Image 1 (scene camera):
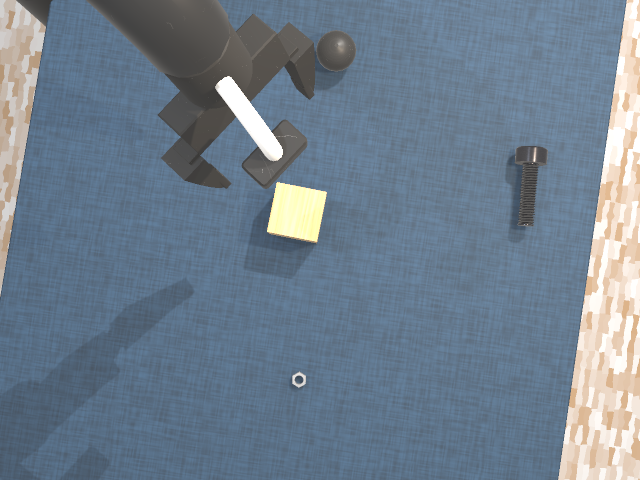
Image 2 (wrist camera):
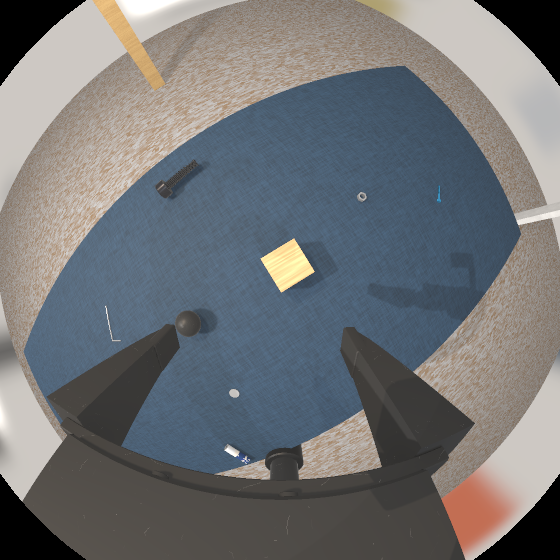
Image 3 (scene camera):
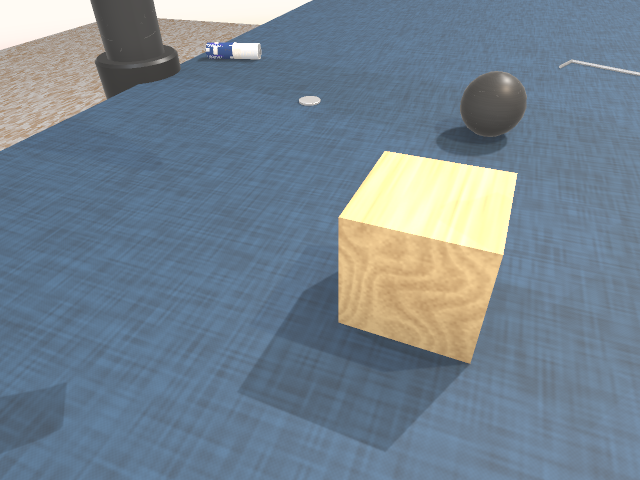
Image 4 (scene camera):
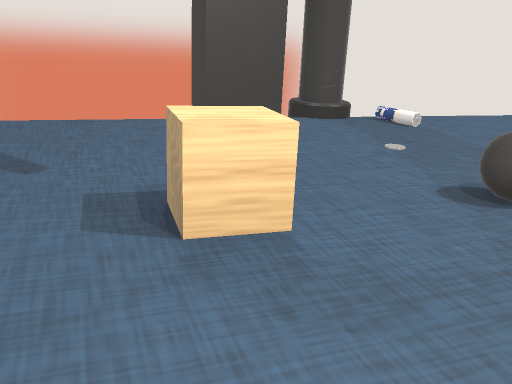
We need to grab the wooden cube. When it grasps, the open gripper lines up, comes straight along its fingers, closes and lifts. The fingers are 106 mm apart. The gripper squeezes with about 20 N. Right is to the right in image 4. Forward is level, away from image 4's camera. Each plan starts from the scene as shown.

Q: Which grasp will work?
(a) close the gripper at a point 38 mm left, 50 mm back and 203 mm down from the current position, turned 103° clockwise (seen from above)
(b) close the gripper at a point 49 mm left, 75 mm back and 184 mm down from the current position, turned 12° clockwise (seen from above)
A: (a)
